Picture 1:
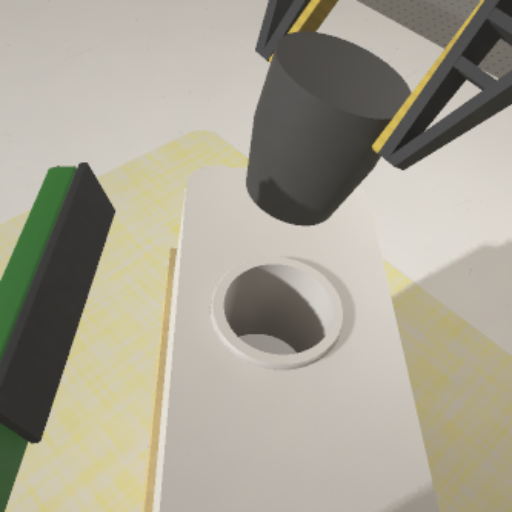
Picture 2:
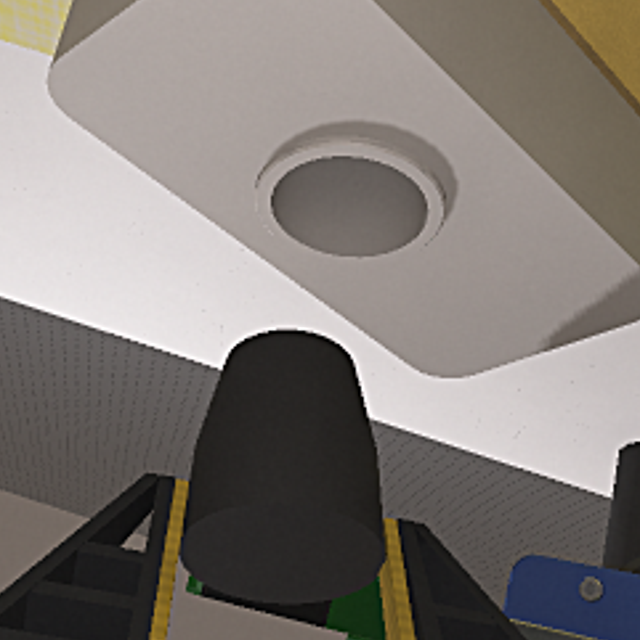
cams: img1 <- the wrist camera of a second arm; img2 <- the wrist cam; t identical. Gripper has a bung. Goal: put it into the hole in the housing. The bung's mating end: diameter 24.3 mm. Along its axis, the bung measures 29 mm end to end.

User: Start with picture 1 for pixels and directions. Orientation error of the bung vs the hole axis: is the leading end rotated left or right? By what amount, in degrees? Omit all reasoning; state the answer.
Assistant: Left, 7°
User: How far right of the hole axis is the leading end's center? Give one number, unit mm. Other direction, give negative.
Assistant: -5
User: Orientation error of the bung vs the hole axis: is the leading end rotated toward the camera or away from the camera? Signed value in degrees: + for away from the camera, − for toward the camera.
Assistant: -4
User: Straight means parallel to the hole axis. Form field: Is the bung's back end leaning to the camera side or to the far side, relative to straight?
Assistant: The back end leans 4° to the far side.
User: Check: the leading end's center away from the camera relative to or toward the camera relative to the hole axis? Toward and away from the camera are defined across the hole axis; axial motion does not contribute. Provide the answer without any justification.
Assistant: Away
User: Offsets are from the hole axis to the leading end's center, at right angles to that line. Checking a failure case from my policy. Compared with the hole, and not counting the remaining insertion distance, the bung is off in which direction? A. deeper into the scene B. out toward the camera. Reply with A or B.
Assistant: A
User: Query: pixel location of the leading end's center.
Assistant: (291, 192)
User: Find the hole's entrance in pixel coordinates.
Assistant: (279, 306)
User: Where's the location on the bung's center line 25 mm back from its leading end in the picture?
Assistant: (338, 91)
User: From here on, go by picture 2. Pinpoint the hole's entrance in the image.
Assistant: (349, 209)
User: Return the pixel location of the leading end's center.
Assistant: (289, 371)
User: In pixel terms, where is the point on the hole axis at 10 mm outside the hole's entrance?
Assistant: (343, 260)
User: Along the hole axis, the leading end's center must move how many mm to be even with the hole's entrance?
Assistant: 31 mm
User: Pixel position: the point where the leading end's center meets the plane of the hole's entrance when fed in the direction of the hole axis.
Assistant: (312, 201)
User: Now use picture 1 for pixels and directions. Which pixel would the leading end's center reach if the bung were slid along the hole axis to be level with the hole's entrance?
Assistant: (263, 289)
